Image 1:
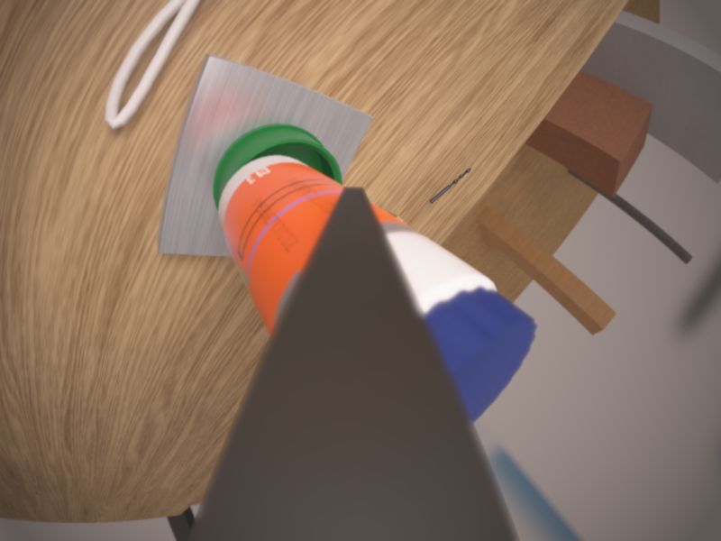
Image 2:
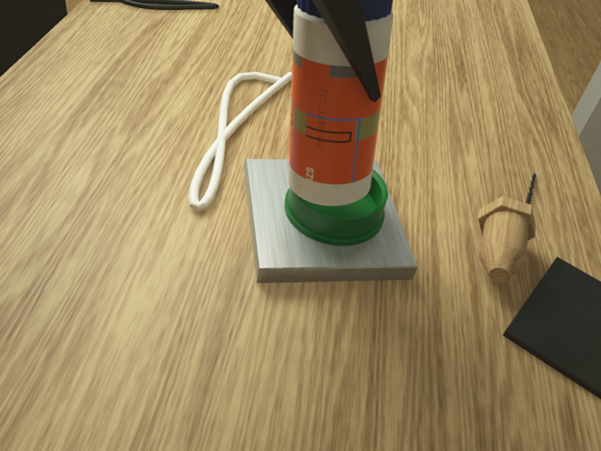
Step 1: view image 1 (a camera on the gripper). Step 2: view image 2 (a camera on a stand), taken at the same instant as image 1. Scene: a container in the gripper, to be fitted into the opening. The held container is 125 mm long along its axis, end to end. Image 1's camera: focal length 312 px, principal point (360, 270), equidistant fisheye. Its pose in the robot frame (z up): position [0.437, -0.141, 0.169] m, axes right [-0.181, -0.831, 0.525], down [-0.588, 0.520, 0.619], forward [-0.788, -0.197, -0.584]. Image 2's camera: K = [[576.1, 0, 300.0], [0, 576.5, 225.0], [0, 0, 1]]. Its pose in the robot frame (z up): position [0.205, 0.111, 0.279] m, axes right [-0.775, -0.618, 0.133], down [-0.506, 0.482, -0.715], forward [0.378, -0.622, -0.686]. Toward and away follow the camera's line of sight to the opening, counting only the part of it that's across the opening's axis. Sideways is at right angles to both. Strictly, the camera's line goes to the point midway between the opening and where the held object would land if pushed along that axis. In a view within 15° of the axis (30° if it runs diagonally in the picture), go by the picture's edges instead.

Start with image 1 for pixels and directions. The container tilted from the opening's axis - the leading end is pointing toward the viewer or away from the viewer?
Away
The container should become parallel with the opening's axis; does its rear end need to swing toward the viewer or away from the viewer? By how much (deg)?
Away, 8 deg
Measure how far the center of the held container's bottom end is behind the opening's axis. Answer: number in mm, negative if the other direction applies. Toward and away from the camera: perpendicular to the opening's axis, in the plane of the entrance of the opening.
-4.4
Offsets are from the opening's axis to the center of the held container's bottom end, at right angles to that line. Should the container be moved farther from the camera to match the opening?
Yes
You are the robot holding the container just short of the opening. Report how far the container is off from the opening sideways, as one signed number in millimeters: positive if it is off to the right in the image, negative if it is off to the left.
-8.7 mm
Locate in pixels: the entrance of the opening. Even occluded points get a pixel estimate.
(286, 200)
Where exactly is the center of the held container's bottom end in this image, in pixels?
(271, 208)
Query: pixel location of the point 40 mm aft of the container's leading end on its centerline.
(302, 242)
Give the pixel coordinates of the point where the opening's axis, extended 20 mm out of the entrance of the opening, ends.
(301, 219)
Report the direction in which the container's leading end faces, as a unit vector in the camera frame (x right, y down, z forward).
[-0.53, -0.50, 0.69]
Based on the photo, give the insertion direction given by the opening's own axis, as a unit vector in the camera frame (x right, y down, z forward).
[-0.53, -0.62, 0.58]
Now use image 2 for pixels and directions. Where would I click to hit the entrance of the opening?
(339, 185)
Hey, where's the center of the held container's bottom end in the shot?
(328, 184)
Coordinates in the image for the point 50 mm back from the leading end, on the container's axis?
(334, 114)
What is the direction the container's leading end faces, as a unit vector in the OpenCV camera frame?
[-0.04, 0.81, 0.59]
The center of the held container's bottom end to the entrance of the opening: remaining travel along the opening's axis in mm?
4.1 mm
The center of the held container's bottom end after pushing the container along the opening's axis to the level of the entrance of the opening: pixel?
(327, 189)
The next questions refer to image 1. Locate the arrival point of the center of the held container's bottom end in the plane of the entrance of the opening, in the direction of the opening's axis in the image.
(268, 204)
